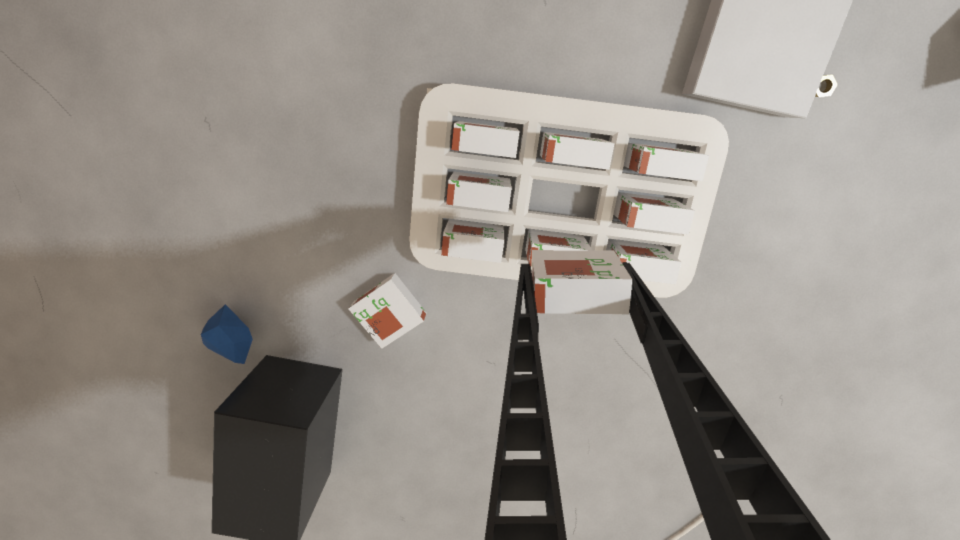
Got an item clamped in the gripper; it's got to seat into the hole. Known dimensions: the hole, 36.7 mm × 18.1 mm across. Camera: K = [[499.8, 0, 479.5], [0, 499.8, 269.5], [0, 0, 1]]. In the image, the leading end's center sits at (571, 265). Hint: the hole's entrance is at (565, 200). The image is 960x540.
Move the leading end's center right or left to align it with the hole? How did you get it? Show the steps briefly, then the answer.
Leading end at (571, 265), hole at (565, 200)
Gap along the axis ≈ 77.5 mm
Pushed straight in, it lands at (551, 220)
Its miss has a component of 13.0 px left
Scale that way ≈ 1.9 px/mm
Offset = 13.0 / 1.9 = 6.8 mm
Final answer: Right
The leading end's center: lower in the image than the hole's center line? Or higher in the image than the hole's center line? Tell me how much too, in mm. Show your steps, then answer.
Leading end at (571, 265), hole at (565, 200)
Gap along the axis ≈ 77.5 mm
Pushed straight in, it lands at (551, 220)
Its miss has a component of 20.0 px down in the image
Scale that way ≈ 1.87 px/mm
Offset = 20.0 / 1.87 = 10.7 mm
Final answer: 10.7 mm lower
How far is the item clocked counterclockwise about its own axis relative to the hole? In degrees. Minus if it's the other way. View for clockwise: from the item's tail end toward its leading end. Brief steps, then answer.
Across its leading end, its midline runs from (531, 265) to (612, 265)
Matched to the hole, that would run from (532, 260) to (611, 270)
So it's rolled about 8° counterclockwise
Final answer: 8
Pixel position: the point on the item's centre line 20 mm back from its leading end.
(578, 284)
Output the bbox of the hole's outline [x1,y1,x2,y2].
[527, 179, 603, 221]
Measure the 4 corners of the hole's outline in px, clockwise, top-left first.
(533, 179), (603, 188), (596, 221), (527, 213)
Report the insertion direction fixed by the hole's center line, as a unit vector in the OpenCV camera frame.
[0.03, -0.32, 0.95]
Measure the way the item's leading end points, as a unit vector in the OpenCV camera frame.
[0.07, -0.33, 0.94]
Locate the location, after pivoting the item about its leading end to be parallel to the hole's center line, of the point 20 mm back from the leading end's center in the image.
(580, 283)
